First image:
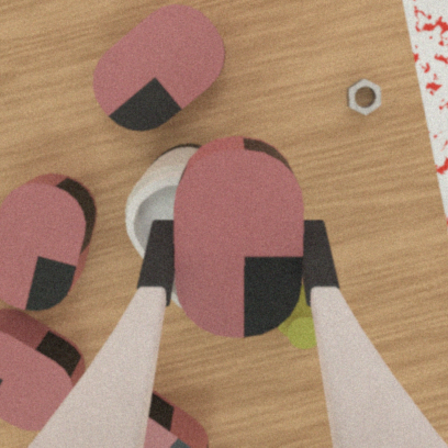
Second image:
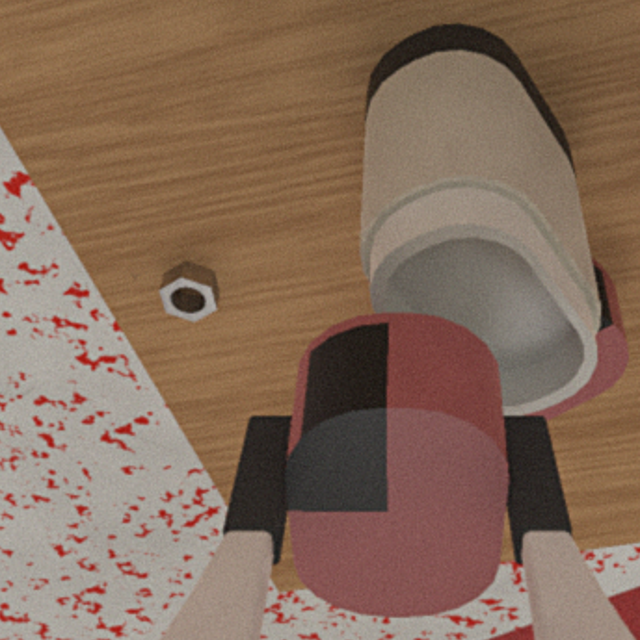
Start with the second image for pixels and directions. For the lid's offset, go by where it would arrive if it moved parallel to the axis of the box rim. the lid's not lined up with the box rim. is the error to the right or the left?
to the left

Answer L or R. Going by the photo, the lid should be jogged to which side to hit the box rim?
R

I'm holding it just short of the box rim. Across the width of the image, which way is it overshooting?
To the left.

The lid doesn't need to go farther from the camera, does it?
No, it doesn't.

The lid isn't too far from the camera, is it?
Yes, it is.

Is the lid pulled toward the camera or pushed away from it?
pushed

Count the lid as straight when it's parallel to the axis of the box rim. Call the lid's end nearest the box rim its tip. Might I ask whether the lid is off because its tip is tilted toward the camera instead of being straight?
No

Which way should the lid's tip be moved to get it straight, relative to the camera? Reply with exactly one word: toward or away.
toward

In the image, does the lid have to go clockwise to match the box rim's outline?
No.

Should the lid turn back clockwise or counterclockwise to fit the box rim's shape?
counterclockwise

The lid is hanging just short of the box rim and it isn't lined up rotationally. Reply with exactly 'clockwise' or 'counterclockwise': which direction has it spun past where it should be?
clockwise
